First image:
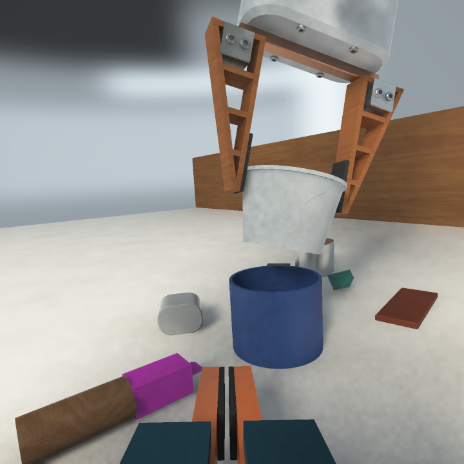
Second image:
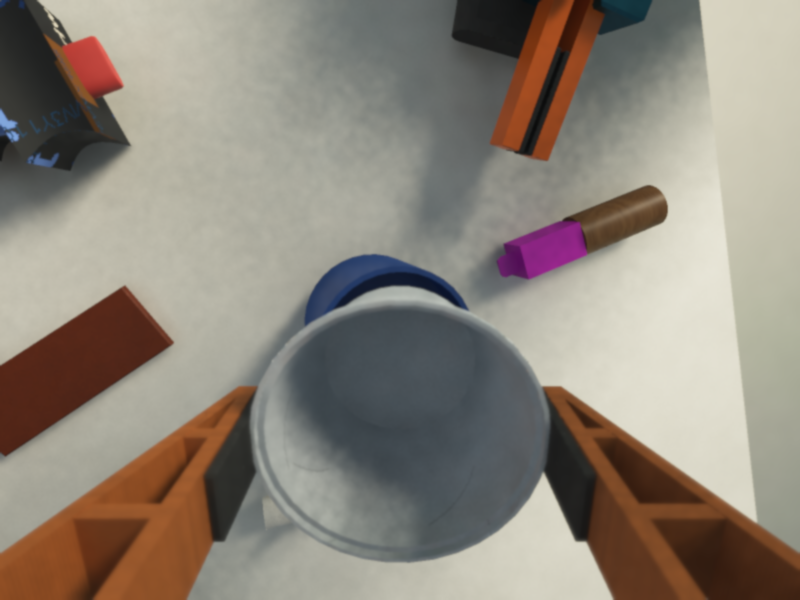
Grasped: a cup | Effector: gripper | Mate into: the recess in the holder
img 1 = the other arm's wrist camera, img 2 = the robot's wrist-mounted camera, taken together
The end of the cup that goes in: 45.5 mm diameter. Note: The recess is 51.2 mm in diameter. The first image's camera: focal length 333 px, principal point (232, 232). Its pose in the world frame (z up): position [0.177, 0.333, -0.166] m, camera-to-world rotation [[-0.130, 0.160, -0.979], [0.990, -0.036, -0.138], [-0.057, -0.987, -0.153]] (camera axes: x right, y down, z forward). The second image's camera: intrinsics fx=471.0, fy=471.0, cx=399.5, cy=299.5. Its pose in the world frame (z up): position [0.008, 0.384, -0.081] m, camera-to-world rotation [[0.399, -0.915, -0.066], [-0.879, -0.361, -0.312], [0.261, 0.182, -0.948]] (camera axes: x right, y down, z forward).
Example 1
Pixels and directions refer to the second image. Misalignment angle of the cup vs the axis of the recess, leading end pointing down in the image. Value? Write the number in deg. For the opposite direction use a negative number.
-6

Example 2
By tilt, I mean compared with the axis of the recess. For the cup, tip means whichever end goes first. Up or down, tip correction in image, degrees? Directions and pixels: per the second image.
Down 6°

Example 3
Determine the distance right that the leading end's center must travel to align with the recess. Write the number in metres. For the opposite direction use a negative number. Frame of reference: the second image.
0.0041

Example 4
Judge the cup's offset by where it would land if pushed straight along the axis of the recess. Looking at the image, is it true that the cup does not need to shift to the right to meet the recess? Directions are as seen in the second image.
No

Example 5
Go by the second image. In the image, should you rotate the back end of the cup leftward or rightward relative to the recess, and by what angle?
Rightward, 15°

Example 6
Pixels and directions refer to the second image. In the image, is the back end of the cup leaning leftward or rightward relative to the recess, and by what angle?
Leftward, 15°

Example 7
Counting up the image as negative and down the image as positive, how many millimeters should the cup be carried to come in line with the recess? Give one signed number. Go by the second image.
+1.7 mm
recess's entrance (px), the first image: (274, 277)
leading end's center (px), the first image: (281, 248)
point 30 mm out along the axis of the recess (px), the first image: (272, 227)
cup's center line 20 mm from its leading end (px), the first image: (286, 214)
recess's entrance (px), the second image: (398, 348)
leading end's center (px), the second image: (399, 361)
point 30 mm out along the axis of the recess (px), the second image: (426, 380)
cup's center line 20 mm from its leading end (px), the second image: (399, 394)
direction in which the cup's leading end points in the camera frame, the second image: [0.00, -0.29, 0.96]
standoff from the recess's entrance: 0.0177 m
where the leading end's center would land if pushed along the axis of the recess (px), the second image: (385, 344)
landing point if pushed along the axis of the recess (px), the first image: (282, 277)
